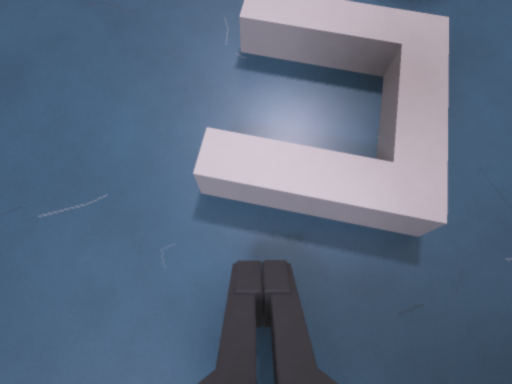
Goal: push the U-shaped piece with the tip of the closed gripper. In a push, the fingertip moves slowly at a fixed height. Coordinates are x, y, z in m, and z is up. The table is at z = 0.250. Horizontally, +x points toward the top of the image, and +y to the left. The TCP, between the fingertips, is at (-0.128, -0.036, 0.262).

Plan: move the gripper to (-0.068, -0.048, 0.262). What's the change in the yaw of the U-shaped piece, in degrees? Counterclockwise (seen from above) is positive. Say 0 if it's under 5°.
-12

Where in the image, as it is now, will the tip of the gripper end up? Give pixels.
(289, 126)

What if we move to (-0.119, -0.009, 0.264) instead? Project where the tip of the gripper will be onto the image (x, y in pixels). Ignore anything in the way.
(183, 248)

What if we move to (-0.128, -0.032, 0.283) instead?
(250, 269)

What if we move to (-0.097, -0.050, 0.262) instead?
(296, 192)

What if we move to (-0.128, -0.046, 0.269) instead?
(291, 275)

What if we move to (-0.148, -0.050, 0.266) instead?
(307, 338)
